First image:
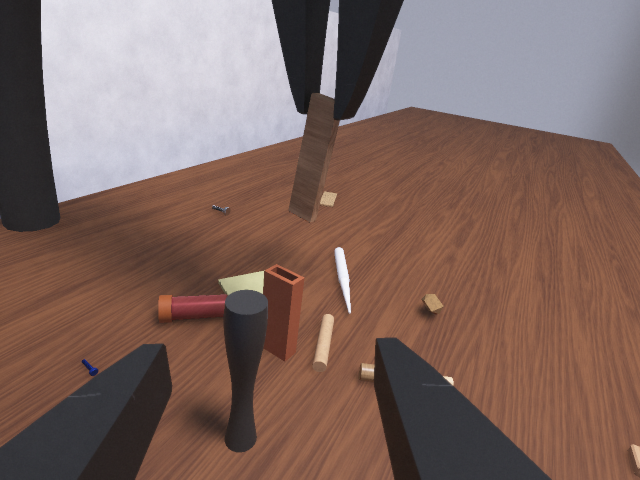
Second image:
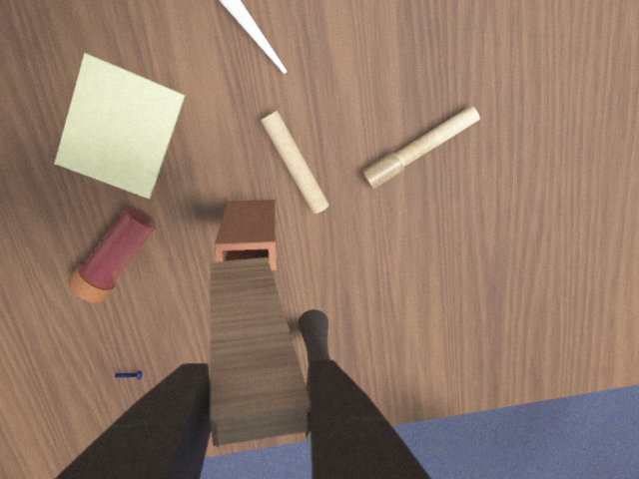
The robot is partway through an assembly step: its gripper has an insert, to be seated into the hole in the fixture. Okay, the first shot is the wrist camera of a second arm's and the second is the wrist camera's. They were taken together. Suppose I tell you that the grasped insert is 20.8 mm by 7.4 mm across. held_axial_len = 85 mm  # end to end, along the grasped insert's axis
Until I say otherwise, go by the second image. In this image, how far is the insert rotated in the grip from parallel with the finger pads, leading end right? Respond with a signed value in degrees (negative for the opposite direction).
-10
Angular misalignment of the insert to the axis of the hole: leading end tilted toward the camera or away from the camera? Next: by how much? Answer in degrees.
1° away
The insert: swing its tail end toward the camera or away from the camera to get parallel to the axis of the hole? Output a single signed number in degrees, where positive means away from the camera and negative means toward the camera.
1
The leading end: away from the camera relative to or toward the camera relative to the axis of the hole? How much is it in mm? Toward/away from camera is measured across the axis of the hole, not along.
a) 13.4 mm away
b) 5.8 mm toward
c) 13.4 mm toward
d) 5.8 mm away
c
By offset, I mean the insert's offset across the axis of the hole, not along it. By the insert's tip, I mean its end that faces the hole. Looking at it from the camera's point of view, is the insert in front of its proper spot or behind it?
front
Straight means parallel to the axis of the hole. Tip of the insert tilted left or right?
Left
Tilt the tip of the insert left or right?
Right
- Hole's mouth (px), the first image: (284, 273)
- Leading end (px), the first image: (301, 216)
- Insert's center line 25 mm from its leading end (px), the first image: (308, 185)
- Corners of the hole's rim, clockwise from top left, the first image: (270, 270), (276, 266), (298, 277), (292, 281)
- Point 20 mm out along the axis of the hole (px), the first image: (286, 250)
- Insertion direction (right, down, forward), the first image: [-0.12, 0.89, 0.44]
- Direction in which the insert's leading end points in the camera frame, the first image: [-0.21, 0.84, 0.50]
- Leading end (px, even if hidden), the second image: (239, 267)
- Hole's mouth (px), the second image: (245, 257)
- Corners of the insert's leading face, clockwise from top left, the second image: (211, 262), (266, 257), (267, 273), (213, 278)
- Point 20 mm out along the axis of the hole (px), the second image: (243, 275)
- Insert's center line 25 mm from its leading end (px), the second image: (244, 298)
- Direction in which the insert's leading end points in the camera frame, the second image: [-0.20, -0.33, 0.92]
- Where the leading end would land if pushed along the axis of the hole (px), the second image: (246, 229)
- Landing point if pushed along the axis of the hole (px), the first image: (296, 267)
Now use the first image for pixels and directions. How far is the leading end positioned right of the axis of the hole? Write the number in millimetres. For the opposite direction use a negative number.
8.7
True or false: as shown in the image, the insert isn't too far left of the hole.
True
